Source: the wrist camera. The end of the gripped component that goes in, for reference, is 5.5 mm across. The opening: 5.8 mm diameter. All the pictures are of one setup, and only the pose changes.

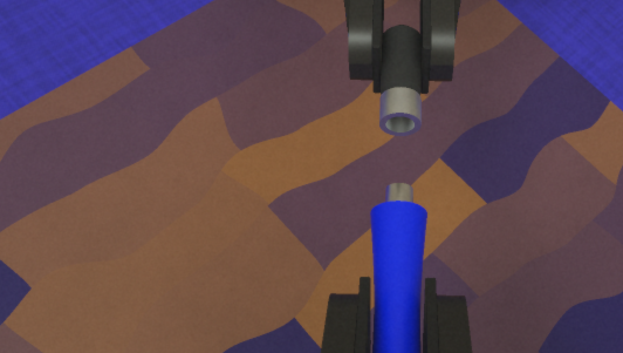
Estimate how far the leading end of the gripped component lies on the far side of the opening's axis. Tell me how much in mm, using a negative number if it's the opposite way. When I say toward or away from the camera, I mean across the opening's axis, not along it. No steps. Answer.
0.0
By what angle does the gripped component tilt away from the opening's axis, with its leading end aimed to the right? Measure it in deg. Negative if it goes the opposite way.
0
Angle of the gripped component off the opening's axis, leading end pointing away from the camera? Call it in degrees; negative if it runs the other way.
0
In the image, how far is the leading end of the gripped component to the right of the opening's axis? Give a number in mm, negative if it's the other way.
0.0
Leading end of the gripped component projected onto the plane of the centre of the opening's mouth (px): (400, 124)
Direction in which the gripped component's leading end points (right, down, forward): [0.01, -0.82, 0.57]

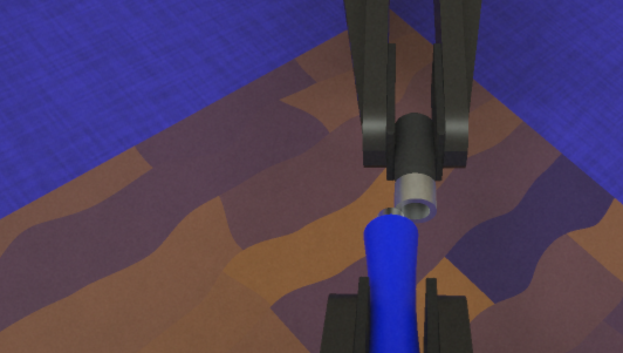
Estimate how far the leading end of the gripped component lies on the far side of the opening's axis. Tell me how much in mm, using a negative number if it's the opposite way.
1.1
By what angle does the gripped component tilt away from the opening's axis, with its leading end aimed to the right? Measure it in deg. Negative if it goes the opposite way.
-2
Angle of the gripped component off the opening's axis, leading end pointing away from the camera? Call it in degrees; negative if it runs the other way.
15
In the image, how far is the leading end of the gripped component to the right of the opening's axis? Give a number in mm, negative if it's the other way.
-5.0
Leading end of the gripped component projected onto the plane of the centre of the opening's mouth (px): (390, 214)
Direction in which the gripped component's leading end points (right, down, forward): [-0.03, -0.54, 0.84]

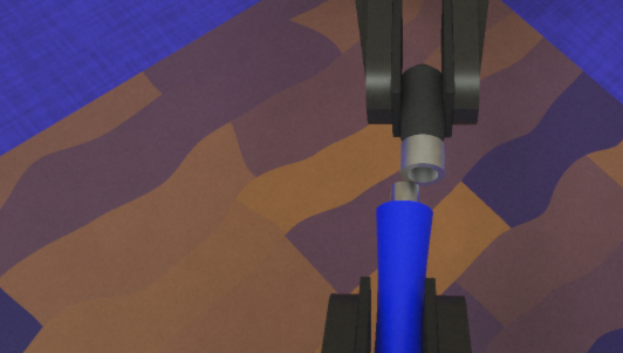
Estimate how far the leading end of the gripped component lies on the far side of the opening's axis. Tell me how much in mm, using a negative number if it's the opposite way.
2.5
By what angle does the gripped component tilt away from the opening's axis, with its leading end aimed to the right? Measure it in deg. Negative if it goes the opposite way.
2
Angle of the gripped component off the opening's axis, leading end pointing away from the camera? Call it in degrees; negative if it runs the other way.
-2
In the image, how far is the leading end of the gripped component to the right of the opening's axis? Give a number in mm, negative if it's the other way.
-3.2
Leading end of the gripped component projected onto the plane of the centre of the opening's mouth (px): (405, 181)
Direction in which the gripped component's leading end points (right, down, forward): [0.04, -0.85, 0.53]

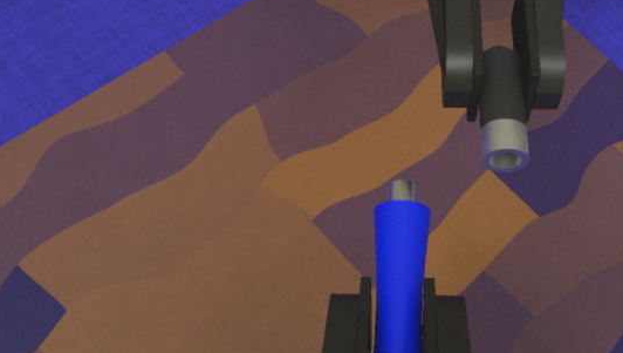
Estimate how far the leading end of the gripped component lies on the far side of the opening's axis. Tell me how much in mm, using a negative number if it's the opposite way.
7.1
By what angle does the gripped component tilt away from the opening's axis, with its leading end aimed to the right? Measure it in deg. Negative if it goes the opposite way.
1
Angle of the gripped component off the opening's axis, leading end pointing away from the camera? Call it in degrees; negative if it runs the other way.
-3
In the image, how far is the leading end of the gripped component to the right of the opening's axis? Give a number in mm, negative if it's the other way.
-18.9
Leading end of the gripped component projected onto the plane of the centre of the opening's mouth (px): (403, 181)
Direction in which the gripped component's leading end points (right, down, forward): [0.03, -0.86, 0.51]
